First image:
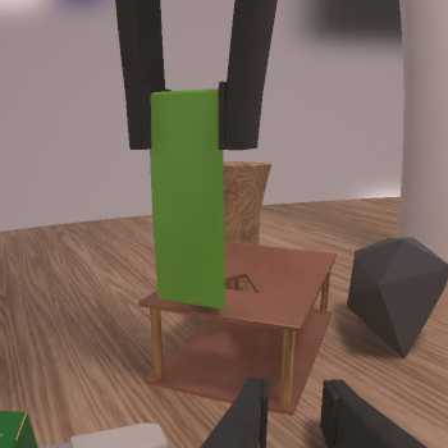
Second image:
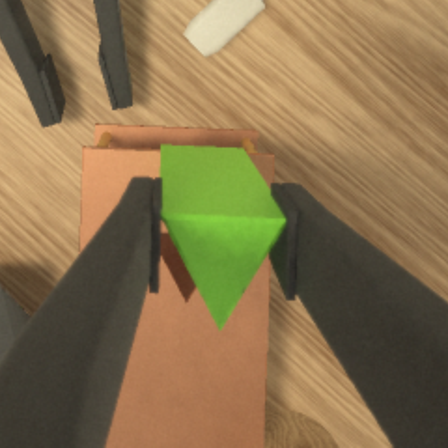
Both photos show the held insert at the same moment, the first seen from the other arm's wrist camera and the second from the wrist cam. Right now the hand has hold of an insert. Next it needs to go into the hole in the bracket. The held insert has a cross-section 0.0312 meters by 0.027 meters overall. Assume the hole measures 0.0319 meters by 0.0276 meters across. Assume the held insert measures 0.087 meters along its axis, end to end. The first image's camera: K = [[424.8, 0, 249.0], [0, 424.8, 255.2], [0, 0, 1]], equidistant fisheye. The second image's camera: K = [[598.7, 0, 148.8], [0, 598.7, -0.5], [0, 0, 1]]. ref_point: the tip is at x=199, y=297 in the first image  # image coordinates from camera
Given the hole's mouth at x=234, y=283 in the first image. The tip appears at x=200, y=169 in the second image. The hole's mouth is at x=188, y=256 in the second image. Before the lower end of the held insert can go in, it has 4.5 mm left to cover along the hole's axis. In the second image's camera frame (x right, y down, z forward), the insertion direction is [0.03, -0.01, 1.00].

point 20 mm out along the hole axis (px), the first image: x=235, y=245
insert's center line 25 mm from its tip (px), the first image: x=197, y=242
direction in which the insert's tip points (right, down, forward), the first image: [0.00, 0.95, 0.31]
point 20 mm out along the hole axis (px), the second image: x=190, y=281
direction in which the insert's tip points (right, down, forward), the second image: [0.03, 0.05, 1.00]
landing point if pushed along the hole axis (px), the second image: x=200, y=166
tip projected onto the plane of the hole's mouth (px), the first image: x=199, y=306
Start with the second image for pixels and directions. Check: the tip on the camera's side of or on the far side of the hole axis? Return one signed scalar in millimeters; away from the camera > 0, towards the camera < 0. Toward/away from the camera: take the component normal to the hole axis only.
-34.3
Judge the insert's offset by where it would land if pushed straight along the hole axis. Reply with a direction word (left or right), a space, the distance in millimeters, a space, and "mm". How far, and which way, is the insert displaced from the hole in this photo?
right 9.3 mm
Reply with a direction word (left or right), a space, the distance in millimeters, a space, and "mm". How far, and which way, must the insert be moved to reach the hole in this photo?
left 9.3 mm
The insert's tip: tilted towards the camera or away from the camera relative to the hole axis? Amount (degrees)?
3° away
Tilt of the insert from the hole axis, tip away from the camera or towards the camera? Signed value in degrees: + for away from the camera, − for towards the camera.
3
